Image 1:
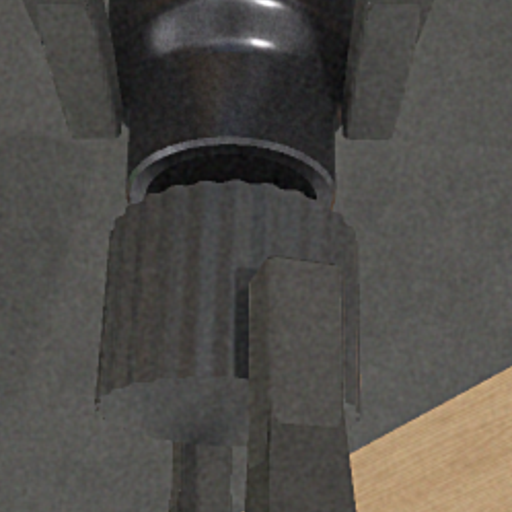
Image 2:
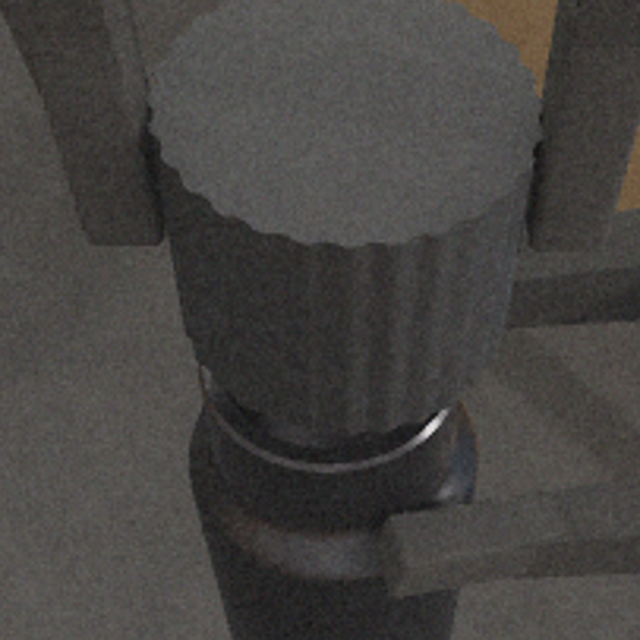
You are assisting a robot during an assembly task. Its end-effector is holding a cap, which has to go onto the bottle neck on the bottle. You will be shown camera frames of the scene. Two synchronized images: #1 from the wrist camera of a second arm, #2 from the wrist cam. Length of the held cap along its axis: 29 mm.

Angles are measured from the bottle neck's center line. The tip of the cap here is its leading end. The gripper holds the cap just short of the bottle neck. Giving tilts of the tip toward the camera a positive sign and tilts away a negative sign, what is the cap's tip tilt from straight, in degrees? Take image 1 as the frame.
-2°
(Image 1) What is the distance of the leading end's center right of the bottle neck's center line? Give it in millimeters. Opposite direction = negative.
0.6
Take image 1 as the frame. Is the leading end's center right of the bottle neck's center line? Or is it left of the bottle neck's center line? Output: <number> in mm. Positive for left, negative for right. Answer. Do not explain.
-0.6
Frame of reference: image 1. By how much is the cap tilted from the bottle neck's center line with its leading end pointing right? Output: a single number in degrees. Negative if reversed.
1
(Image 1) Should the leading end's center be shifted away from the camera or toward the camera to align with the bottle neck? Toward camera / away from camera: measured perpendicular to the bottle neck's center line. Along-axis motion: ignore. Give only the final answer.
away
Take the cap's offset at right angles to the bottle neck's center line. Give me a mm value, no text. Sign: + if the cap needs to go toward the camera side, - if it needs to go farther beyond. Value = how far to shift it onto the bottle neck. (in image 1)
-2.2
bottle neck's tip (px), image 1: [231, 204]
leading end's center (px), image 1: [234, 252]
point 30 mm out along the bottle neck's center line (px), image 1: [228, 369]
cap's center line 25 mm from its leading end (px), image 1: [228, 394]
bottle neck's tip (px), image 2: [329, 357]
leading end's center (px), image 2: [344, 305]
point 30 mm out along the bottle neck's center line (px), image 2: [321, 178]
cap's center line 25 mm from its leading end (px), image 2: [347, 134]
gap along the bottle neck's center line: 10.1 mm
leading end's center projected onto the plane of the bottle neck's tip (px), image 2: [346, 358]
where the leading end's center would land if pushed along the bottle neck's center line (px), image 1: [234, 198]
